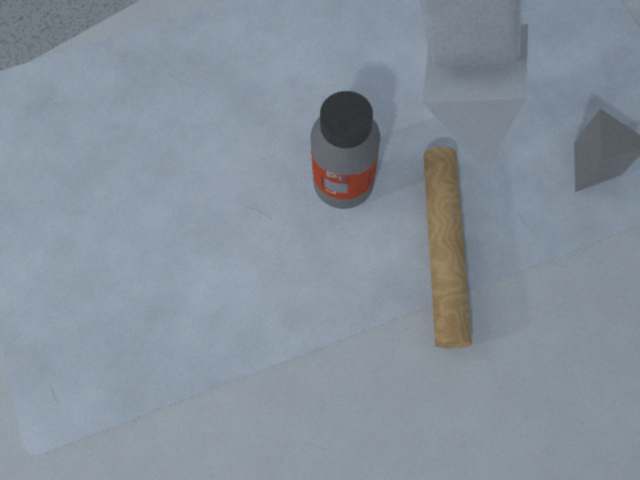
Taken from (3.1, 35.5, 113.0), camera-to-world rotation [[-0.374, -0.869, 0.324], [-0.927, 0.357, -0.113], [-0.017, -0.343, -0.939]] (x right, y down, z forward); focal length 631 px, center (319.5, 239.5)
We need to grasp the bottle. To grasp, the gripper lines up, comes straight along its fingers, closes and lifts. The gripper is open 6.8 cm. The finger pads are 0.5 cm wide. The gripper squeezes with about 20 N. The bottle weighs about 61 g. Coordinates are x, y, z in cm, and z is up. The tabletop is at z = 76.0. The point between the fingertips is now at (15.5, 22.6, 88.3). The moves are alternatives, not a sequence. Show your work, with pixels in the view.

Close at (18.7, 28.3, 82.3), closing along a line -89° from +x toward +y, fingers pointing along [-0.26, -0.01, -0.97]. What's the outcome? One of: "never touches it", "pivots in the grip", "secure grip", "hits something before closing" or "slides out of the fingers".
Open fingertips: (287, 161) and (400, 116)
Their height above the table: 6.3 cm
Way in: clear.
The fingers overlap it by 2.0 cm from their tips.
Width at the pads: 3.2 cm
Once gripped, the pads press on it about 30° from head-on.
Weight: about 61 g
Center of mass: (344, 154)
The pads can hold that.
Answer: secure grip

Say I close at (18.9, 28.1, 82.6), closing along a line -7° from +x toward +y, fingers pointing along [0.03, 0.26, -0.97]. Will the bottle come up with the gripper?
Open fingertips: (330, 80) and (365, 186)
Their height above the table: 6.6 cm
Way in: clear.
The fingers overlap it by 1.7 cm from their tips.
Width at the pads: 2.9 cm
Once gripped, the pads press on it about 30° from head-on.
Weight: about 61 g
Center of mass: (344, 154)
The pads can hold that.
Answer: Yes.

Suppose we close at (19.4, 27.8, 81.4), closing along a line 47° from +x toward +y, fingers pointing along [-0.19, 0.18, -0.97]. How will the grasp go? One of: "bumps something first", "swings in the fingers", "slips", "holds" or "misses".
Open fingertips: (292, 115) and (405, 151)
Their height above the table: 5.4 cm
Way in: clear.
The fingers overlap it by 3.0 cm from their tips.
Width at the pads: 3.8 cm
Once gripped, the pads press on it about 10° from head-on.
Weight: about 61 g
Center of mass: (344, 154)
The pads can hold that.
Answer: holds

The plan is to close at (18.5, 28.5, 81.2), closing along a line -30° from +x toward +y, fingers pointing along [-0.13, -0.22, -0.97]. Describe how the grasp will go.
Open fingertips: (334, 206) and (349, 100)
Their height above the table: 5.2 cm
Way in: clear.
The fingers overlap it by 3.2 cm from their tips.
Width at the pads: 3.8 cm
Once gripped, the pads press on it head-on.
Weight: about 61 g
Center of mass: (344, 154)
The pads can hold that.
Answer: It's held firmly, and lifts cleanly.
